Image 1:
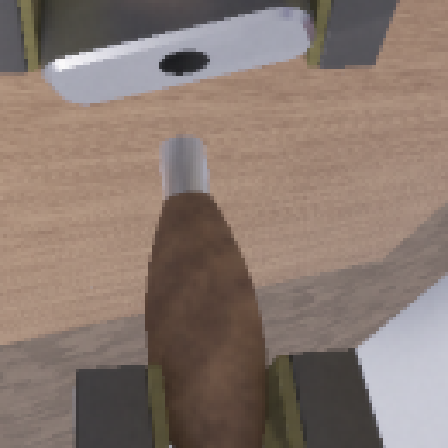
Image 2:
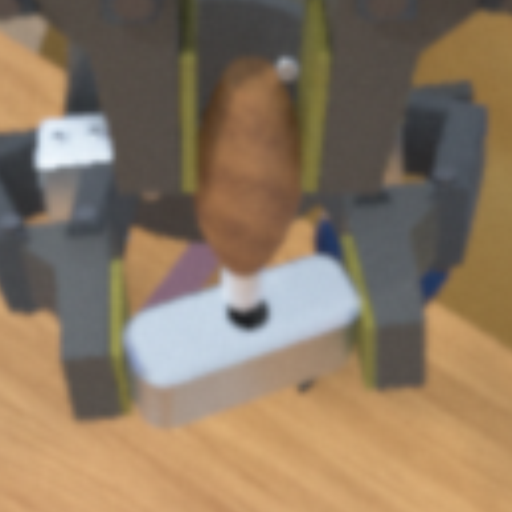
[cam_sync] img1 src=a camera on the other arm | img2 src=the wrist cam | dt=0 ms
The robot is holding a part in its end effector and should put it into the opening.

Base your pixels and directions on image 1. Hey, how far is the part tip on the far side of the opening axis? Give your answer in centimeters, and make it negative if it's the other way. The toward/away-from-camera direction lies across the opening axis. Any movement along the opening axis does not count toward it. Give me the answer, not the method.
0.4
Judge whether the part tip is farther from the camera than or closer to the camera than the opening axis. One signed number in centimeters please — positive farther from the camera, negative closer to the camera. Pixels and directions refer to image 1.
0.4
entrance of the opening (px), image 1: (183, 62)
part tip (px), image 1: (181, 145)
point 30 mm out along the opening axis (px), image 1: (209, 253)
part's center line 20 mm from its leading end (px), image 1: (197, 275)
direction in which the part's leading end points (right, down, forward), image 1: [-0.08, -0.87, 0.49]
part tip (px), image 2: (242, 292)
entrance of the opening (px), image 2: (248, 312)
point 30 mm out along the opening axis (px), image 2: (253, 201)
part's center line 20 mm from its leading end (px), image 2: (245, 214)
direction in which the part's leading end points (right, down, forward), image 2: [0.02, 0.66, 0.75]
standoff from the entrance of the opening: 1.2 cm
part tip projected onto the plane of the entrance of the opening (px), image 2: (240, 332)
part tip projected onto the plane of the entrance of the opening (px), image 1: (172, 76)
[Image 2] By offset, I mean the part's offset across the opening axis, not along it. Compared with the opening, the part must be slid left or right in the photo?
Right
